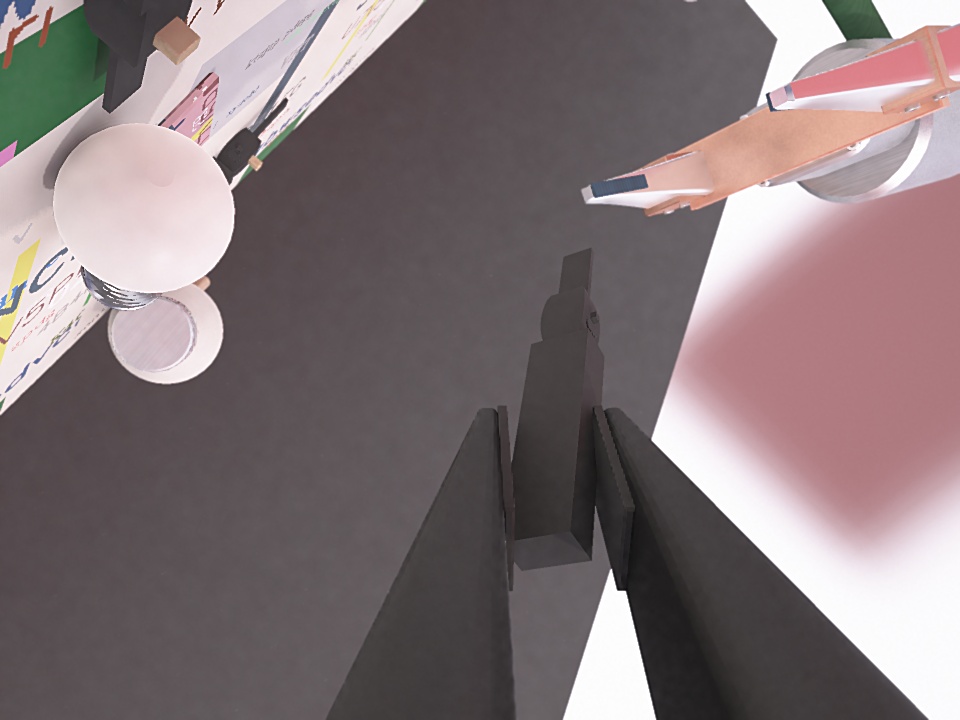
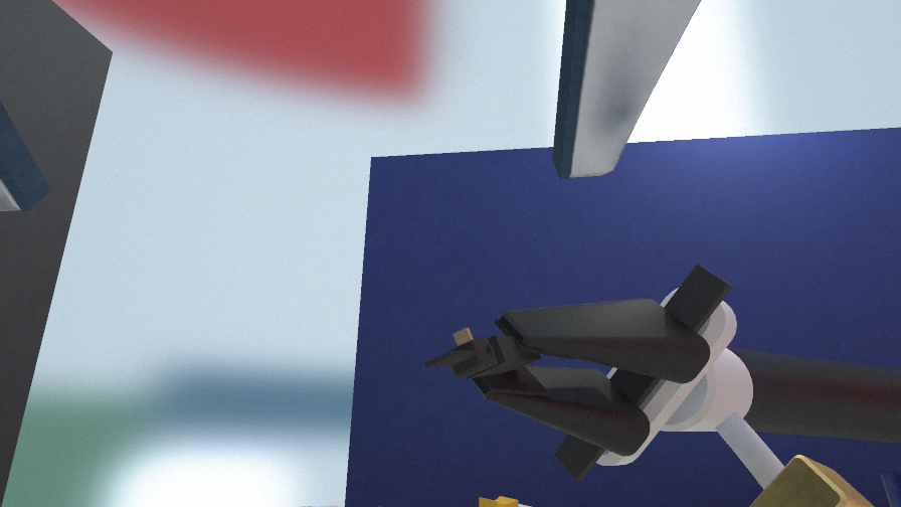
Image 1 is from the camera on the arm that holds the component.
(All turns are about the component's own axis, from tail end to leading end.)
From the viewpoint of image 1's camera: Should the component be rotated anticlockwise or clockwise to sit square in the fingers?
Clockwise
